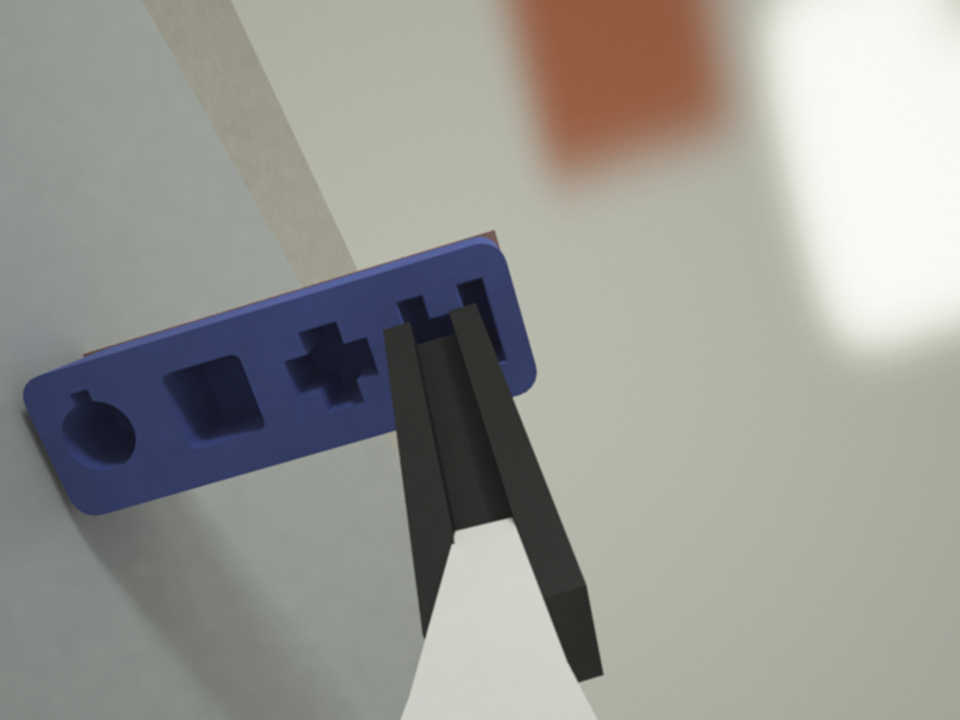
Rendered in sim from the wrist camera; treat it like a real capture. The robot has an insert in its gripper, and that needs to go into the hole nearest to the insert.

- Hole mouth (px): [451, 332]
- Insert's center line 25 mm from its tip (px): [452, 399]
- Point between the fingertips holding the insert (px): [501, 586]
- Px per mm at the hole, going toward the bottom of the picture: 2.8
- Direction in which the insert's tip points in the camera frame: [-0.18, -0.53, 0.83]

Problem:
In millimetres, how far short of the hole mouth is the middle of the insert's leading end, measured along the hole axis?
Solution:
Can't tell exactly when looking along the axis: about 11 to 35 mm. A side view would settle it.
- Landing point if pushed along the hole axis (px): [442, 344]

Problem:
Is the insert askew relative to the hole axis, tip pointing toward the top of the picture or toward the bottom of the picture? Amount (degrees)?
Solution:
19 degrees up

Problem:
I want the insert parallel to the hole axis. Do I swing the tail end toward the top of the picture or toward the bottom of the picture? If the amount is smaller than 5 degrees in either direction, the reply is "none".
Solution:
Up

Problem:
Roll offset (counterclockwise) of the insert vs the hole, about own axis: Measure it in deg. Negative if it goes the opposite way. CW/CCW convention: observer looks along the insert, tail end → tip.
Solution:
-2

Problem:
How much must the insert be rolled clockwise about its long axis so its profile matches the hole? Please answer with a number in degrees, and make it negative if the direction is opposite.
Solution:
-2

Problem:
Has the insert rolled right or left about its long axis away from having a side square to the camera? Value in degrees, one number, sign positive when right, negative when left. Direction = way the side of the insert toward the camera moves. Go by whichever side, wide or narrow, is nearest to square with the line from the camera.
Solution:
-2

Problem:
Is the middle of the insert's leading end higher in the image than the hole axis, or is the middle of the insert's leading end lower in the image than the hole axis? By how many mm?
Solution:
4.4 mm lower

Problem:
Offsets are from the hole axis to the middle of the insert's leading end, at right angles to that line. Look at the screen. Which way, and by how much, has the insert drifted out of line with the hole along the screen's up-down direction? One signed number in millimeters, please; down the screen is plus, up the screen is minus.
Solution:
+4.4 mm

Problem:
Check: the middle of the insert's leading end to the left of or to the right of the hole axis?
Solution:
Left

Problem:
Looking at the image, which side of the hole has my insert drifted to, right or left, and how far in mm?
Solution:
Left, 3.3 mm
